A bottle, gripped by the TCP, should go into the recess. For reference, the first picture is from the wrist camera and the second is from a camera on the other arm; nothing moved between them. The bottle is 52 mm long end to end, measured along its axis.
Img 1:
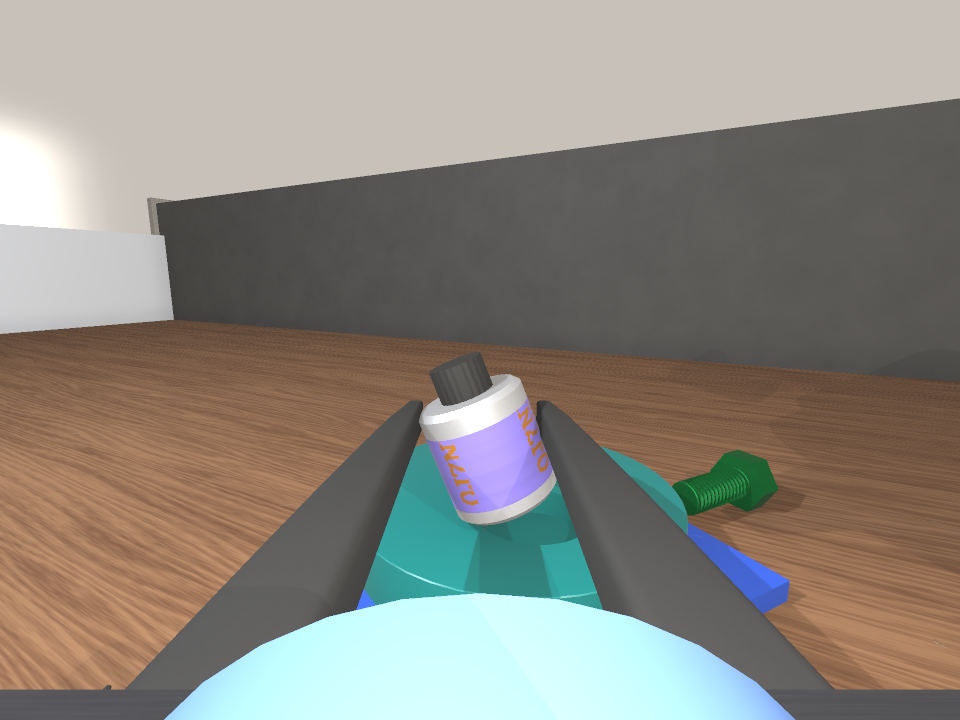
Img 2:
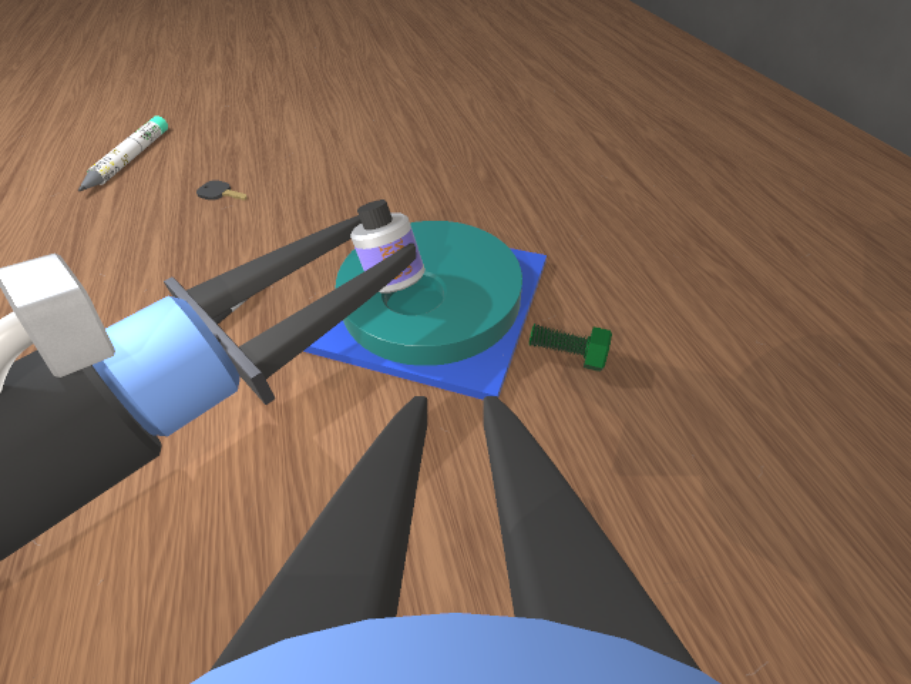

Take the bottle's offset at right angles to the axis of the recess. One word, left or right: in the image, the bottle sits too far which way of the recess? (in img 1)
left
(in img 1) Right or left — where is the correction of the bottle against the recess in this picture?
Right
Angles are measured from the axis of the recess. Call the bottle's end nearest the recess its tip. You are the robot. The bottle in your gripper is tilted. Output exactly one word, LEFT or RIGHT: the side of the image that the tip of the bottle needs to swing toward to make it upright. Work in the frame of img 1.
LEFT
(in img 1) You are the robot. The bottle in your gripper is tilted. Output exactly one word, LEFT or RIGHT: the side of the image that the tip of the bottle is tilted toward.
RIGHT
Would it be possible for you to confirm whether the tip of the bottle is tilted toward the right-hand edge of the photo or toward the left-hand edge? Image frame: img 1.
It is tilted toward the right-hand edge.
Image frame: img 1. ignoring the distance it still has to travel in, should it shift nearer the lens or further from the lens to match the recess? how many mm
further from the lens, 5.6 mm
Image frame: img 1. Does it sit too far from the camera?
No.
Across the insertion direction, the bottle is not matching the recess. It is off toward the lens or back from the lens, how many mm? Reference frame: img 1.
Toward the lens, 5.6 mm.
